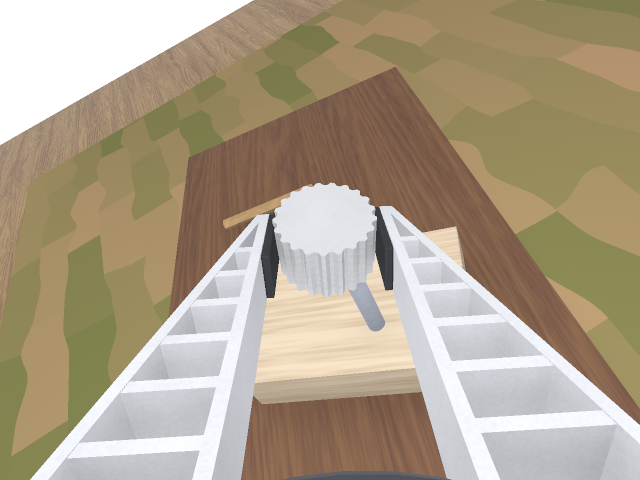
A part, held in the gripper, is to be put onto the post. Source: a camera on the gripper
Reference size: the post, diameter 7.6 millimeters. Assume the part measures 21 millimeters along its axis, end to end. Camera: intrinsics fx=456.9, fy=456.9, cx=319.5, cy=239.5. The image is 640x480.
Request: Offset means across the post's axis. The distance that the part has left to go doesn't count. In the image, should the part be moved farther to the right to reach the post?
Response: Yes
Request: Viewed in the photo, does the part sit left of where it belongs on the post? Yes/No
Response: Yes
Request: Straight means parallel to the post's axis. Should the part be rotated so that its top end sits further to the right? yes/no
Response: no
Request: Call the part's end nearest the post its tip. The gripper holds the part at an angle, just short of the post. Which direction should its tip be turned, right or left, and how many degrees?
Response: Right, 16 degrees
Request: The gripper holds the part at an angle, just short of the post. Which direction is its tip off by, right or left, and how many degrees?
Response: Left, 16 degrees
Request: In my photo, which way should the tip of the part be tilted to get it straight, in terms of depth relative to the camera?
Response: Toward the camera
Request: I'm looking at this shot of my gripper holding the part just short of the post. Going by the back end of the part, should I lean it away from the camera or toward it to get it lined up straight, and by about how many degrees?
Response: Away from the camera, 8°
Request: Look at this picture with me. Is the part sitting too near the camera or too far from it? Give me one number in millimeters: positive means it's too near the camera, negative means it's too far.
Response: +3 mm
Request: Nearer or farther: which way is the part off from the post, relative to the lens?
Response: Nearer
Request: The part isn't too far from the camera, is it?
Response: No, it isn't.
